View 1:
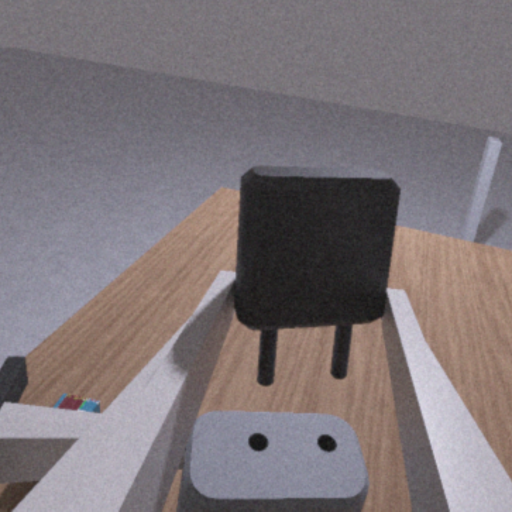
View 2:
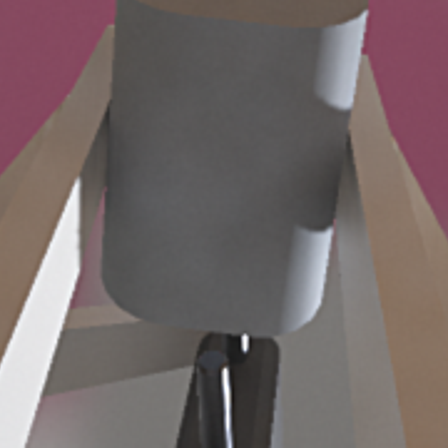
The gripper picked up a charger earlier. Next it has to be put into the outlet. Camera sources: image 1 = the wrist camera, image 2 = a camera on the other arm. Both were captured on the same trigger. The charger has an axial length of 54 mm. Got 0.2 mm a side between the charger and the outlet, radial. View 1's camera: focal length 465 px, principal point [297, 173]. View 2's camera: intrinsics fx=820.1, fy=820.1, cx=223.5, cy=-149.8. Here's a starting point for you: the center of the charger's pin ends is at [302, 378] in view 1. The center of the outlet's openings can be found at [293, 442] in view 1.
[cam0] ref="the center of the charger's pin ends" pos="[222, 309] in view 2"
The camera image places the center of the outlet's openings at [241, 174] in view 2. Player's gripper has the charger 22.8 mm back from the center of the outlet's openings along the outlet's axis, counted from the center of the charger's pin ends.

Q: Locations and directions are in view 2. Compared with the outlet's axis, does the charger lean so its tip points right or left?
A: left
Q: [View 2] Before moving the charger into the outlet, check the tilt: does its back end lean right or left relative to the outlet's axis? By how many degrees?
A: right, 7.8 deg
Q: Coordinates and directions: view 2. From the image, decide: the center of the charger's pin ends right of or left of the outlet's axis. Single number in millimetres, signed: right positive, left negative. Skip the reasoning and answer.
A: -0.5
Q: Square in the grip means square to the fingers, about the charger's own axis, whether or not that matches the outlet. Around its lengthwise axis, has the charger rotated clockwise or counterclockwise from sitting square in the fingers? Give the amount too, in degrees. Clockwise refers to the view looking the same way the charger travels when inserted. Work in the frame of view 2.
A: counterclockwise, 17.7 deg
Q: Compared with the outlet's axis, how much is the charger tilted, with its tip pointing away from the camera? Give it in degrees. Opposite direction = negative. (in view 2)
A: 5.0
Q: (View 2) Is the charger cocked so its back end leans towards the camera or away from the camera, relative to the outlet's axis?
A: towards
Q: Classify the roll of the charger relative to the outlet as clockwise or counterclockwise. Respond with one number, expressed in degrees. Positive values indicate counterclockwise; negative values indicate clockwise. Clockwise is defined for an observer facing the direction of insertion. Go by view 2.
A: 4.7
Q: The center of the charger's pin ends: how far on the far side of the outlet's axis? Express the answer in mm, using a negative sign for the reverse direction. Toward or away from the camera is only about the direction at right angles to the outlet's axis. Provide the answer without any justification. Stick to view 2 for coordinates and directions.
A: -1.9
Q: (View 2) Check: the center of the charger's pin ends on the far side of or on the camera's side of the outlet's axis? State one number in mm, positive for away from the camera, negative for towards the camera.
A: -1.9
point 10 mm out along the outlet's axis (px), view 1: [300, 415]
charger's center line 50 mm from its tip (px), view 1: [320, 187]
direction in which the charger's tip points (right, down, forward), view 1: [-0.08, 0.97, 0.23]
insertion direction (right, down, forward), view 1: [-0.19, 0.92, 0.34]
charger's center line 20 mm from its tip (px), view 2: [227, 420]
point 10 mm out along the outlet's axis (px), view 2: [234, 231]
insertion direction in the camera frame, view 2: [0.09, -0.95, -0.30]
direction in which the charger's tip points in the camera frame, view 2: [-0.04, -0.98, -0.20]
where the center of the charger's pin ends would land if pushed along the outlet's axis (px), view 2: [236, 183]
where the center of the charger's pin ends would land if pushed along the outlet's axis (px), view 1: [286, 444]
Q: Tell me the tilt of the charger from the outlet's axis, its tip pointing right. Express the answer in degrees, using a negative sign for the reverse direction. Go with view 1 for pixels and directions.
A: 7.5
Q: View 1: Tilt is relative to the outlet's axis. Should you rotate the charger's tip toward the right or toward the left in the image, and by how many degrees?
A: Toward the left, 7.5°
